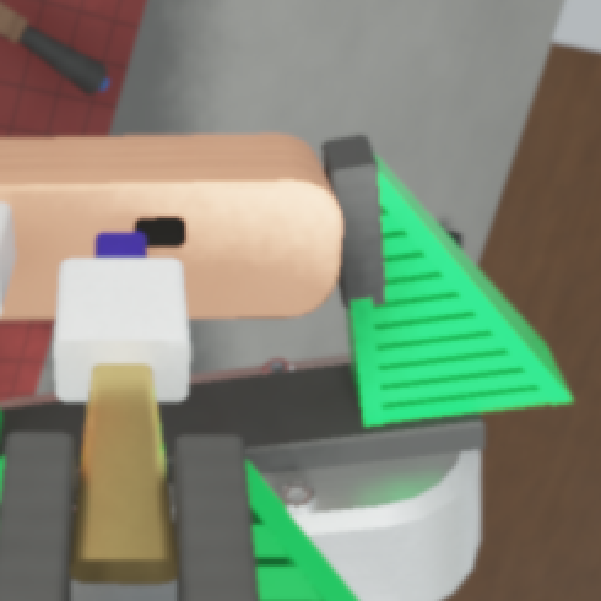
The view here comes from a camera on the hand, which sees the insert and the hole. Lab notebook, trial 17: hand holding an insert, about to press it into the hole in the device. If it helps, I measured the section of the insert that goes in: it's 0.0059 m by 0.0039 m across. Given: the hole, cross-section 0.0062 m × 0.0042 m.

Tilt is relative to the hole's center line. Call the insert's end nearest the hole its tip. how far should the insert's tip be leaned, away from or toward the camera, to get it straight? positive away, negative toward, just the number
+9.5°

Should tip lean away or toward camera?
away

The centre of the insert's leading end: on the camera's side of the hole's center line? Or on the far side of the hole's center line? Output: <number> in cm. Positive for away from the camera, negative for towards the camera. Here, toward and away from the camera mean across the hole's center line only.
0.05

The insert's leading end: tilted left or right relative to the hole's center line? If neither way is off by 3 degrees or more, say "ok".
ok

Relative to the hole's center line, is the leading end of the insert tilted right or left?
left

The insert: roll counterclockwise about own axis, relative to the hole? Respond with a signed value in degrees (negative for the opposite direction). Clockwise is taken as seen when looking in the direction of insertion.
-1.7

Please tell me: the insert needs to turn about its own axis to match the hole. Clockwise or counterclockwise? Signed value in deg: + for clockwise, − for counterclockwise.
-1.7

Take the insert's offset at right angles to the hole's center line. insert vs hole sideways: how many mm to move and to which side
4.7 mm, right

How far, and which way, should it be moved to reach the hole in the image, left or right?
4.7 mm right
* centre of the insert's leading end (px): (120, 244)
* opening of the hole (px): (160, 232)
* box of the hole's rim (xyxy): [134, 216, 186, 248]
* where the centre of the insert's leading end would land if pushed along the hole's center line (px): (121, 235)
